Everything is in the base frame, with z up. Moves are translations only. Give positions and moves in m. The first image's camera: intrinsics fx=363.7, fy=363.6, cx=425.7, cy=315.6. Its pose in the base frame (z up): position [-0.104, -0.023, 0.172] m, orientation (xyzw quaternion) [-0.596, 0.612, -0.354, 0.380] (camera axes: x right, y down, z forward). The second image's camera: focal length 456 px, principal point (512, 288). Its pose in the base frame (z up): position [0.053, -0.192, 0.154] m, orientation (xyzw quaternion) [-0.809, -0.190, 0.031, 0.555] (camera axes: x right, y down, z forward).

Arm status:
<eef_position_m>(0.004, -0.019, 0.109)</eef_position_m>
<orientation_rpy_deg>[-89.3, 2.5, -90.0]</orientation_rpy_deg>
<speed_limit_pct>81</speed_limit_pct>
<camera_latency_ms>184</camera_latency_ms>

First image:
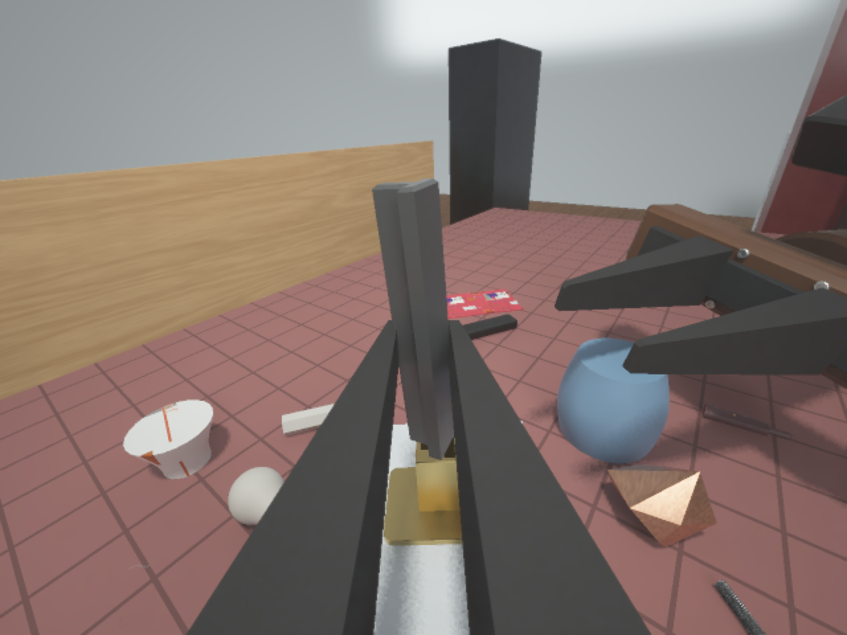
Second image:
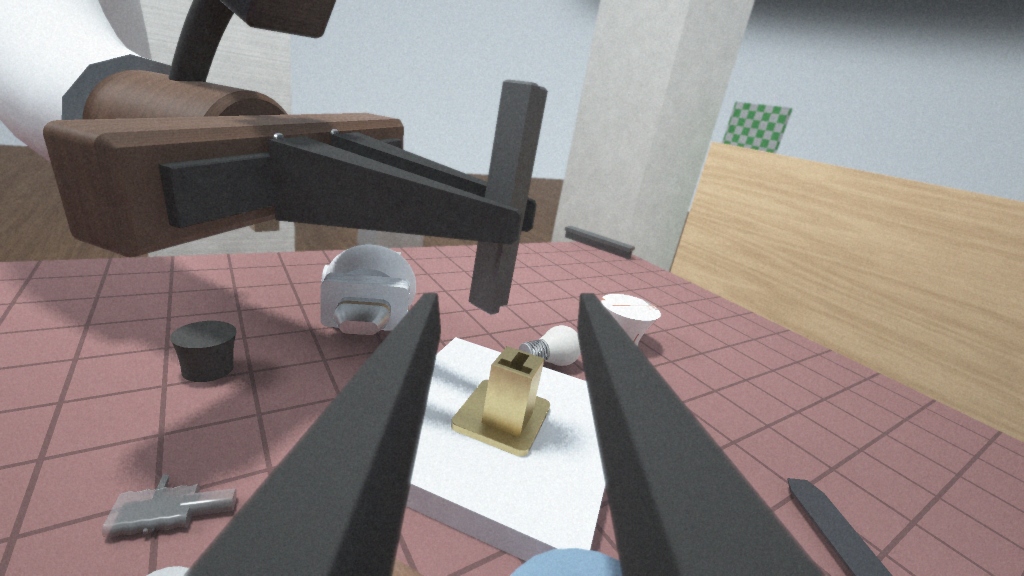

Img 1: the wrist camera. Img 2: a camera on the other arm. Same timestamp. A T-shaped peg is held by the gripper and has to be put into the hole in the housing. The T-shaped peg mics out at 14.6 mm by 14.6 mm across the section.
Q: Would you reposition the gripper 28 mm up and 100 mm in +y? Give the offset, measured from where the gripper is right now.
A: (0.000, 0.100, 0.028)

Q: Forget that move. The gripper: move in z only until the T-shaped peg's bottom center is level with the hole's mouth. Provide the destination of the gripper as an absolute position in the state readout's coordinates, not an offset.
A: (0.004, -0.019, 0.089)

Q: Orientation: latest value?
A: [-89.3, 2.5, -90.0]
